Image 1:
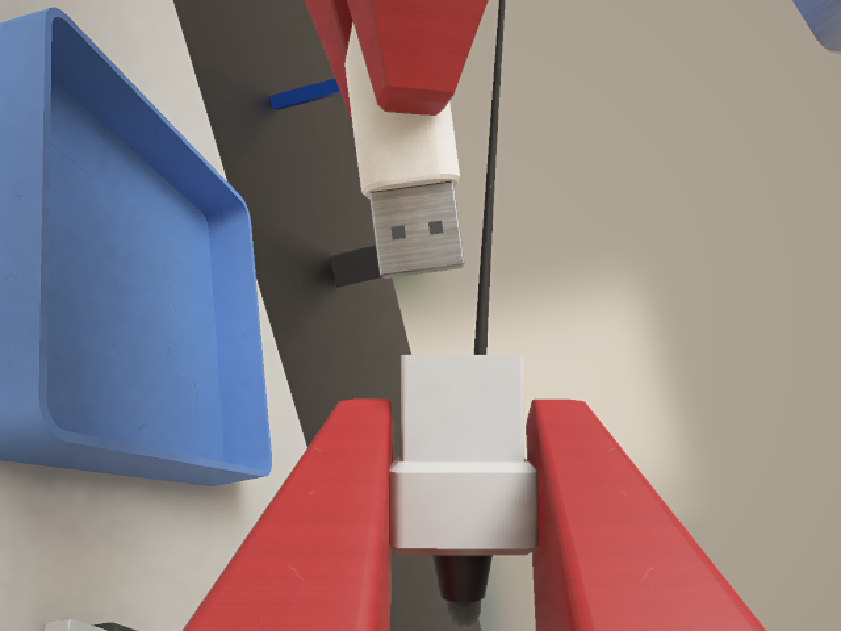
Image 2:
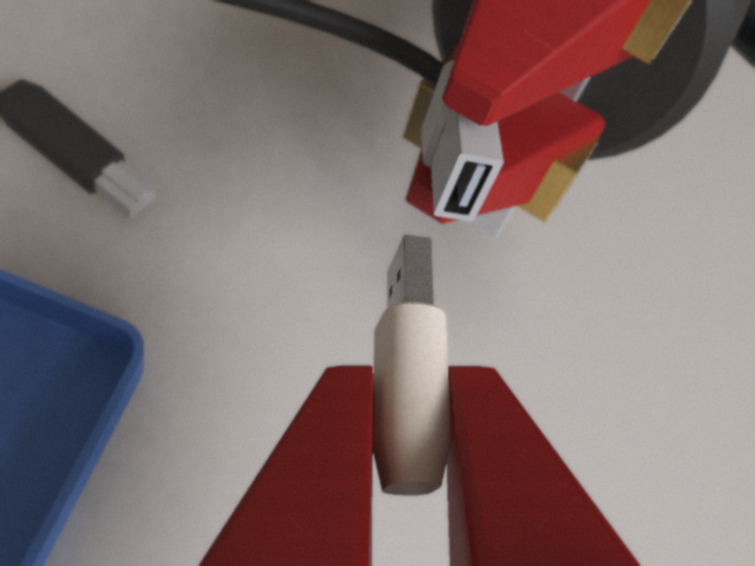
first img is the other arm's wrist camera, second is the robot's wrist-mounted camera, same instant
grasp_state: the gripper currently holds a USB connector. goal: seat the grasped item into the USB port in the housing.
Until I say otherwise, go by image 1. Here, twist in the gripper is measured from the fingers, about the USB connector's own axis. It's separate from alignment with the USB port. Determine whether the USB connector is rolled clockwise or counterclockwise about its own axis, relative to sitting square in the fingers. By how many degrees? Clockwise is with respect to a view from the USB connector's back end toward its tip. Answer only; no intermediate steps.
Clockwise, 12.6°

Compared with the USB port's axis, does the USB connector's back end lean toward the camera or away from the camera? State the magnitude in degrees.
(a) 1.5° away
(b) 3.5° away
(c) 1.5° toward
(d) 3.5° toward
c

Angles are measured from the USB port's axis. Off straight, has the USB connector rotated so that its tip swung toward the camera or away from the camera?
Away from the camera

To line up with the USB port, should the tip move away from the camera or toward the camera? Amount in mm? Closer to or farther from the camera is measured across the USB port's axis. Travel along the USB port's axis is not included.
Toward, 9.3 mm

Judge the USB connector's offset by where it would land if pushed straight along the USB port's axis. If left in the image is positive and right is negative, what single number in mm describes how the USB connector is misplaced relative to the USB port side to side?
+5.2 mm

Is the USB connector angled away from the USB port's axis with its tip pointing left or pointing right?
Right

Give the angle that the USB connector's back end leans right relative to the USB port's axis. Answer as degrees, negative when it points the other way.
-7.6
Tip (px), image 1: (422, 272)
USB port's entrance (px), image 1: (461, 355)
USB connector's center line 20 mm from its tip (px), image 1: (404, 135)
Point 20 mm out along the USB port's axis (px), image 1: (460, 201)
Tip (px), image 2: (408, 254)
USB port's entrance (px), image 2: (467, 189)
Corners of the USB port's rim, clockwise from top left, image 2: (465, 160), (493, 165), (468, 215), (442, 211)
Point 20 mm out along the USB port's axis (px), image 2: (477, 283)
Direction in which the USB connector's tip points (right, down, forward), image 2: [0.01, -0.88, 0.47]
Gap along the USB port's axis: 12.1 mm
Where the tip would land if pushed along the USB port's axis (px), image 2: (406, 201)
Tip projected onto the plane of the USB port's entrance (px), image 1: (422, 356)

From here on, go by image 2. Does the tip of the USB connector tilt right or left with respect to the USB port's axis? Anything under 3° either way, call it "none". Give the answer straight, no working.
none

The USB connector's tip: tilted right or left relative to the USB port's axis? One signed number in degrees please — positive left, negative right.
-1.2
